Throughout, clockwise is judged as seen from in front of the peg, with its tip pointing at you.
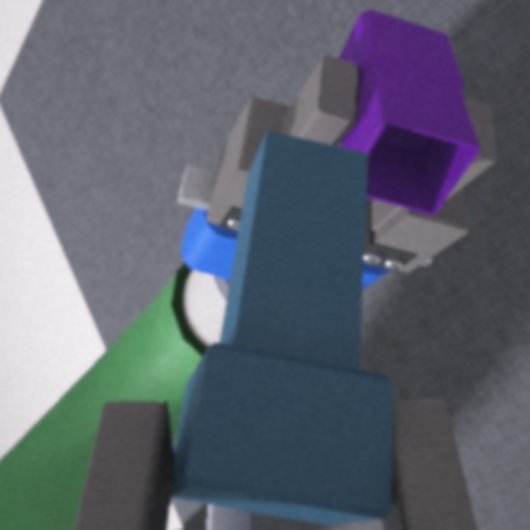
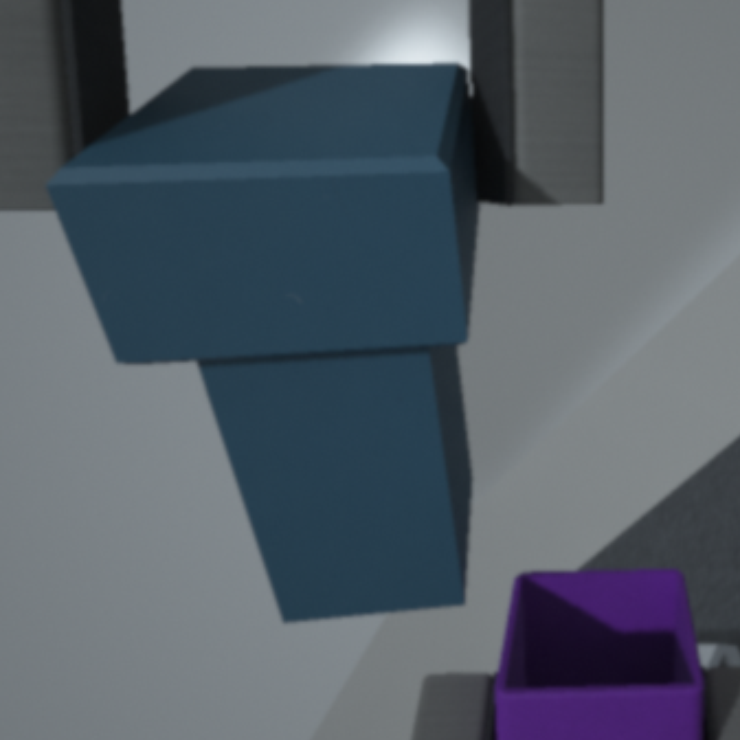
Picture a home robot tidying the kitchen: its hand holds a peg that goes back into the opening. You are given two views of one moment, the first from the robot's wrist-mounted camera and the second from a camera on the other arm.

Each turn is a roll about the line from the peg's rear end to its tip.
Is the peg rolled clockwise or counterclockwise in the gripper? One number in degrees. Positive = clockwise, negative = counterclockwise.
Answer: -13
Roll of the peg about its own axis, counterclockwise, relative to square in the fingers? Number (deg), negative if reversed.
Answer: 13
